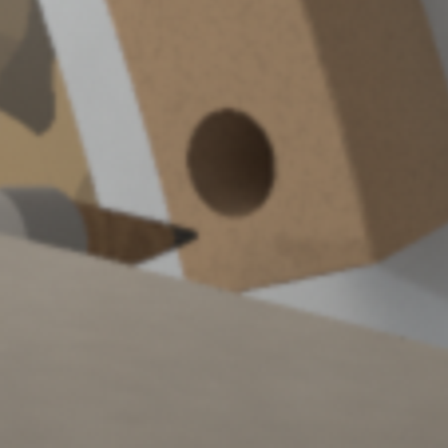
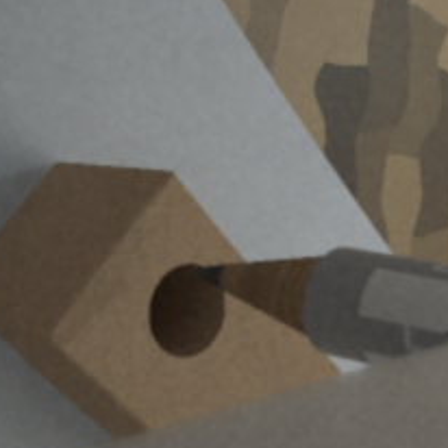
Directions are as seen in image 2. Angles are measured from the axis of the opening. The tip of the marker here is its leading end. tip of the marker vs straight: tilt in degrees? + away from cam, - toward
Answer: -10°

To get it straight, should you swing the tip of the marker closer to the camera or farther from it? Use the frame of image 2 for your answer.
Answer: farther

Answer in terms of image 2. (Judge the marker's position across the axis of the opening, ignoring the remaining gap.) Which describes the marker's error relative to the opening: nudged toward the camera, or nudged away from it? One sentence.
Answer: It's nudged toward the camera.

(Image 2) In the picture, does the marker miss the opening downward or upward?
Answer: It misses upward in the picture.

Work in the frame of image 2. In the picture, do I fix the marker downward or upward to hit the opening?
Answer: Fix it downward in the picture.
